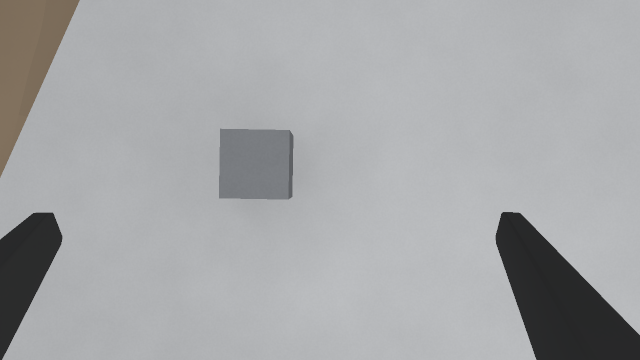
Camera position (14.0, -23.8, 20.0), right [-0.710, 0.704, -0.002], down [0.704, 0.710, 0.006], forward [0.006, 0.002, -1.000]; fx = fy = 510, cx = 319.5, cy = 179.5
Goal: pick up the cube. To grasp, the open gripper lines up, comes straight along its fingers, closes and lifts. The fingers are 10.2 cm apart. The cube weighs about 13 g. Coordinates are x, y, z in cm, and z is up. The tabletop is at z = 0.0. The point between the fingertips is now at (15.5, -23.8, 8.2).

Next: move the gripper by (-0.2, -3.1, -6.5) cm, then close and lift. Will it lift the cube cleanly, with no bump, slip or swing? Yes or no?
Yes

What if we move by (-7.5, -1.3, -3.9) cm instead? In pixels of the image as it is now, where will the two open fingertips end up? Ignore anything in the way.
(267, 11) and (600, 10)

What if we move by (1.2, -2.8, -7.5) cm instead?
(85, 177) and (354, 177)

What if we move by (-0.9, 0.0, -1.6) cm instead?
(113, 195) and (501, 195)

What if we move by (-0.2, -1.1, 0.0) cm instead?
(31, 187) and (471, 187)

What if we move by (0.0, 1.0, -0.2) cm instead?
(92, 252) and (523, 253)

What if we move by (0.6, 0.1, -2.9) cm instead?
(97, 234) and (451, 234)

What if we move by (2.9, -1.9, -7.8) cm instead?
(73, 223) and (337, 223)
